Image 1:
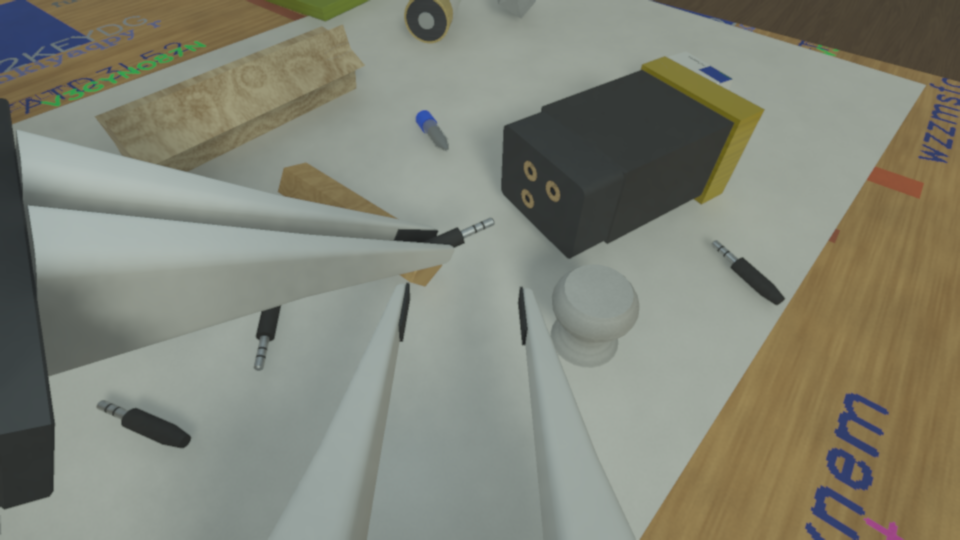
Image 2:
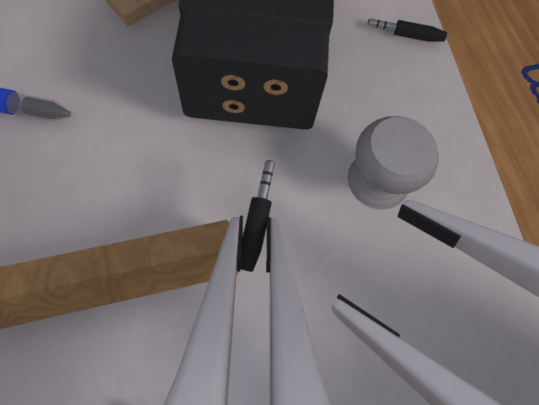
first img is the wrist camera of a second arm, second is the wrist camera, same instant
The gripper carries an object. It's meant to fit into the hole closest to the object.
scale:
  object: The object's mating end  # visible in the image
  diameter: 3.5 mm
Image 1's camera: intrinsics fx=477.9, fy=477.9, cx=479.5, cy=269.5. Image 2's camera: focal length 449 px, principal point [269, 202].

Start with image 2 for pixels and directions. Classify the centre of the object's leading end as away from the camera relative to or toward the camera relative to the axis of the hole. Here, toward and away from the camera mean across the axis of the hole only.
away
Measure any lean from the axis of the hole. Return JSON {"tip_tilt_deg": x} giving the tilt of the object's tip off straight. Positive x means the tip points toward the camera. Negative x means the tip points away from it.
{"tip_tilt_deg": 7}
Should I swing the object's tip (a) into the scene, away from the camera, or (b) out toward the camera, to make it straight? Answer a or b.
a
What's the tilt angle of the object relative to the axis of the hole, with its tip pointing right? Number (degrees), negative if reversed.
7
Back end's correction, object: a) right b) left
a
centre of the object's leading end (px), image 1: [493, 220]
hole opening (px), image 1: [552, 191]
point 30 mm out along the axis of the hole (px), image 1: [491, 218]
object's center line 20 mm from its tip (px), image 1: [446, 241]
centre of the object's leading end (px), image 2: [270, 161]
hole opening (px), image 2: [275, 87]
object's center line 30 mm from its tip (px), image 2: [251, 246]
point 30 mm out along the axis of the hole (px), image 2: [268, 161]
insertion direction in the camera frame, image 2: [0.08, -0.93, 0.36]
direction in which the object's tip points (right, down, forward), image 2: [0.21, -0.95, 0.24]
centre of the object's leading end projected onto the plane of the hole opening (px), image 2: [277, 88]
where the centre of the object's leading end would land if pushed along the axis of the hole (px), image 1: [553, 193]
